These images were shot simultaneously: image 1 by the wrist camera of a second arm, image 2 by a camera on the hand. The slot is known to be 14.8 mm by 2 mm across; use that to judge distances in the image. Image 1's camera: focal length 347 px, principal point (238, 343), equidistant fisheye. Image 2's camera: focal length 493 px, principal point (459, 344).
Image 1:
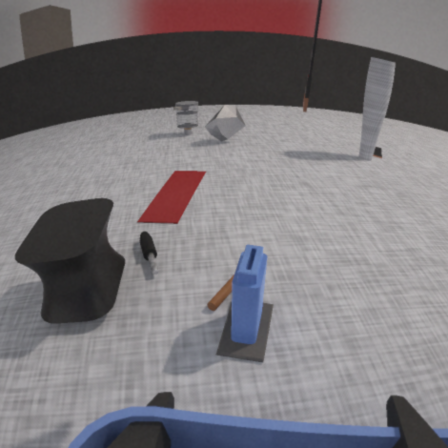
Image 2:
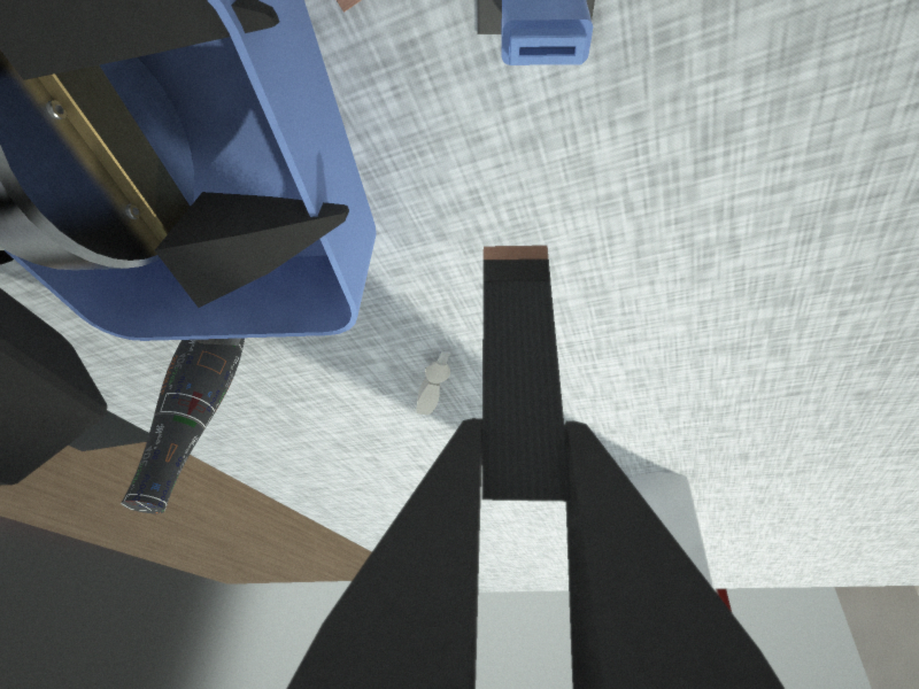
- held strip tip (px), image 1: (304, 108)
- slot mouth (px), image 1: (251, 258)
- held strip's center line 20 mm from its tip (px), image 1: (314, 42)
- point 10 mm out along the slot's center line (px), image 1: (252, 236)
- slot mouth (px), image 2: (547, 51)
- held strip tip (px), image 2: (515, 247)
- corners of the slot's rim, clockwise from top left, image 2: (519, 47), (575, 46), (574, 55), (519, 55)
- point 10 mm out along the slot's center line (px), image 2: (549, 68)
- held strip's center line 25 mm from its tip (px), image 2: (519, 342)
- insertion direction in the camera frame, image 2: [0.05, -0.80, 0.60]
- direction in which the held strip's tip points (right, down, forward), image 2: [0.03, -0.83, 0.56]
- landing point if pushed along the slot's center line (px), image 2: (511, 101)
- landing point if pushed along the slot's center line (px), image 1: (283, 276)
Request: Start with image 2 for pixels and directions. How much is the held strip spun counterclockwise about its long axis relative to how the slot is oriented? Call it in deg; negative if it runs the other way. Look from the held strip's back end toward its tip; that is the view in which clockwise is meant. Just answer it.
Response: +1
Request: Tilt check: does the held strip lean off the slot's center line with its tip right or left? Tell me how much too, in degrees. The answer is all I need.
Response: 1° left
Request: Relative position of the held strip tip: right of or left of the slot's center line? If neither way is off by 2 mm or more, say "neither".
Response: left
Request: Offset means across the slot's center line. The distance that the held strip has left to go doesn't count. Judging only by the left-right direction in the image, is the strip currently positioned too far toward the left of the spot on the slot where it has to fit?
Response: Yes
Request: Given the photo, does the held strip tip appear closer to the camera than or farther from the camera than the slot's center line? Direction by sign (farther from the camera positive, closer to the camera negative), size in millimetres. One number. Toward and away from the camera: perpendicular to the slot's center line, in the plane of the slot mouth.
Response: +12
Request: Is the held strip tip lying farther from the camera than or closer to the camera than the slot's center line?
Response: farther
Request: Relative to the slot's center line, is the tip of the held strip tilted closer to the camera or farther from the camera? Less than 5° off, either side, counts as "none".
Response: none
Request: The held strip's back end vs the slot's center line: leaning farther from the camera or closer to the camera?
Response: farther
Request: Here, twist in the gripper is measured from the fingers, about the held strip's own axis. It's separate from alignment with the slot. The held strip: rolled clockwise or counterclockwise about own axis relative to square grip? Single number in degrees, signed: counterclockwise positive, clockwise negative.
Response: 0
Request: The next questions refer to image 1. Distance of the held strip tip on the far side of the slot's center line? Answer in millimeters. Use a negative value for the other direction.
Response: -10
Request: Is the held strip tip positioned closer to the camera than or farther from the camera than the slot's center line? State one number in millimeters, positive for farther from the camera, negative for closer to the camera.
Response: -10
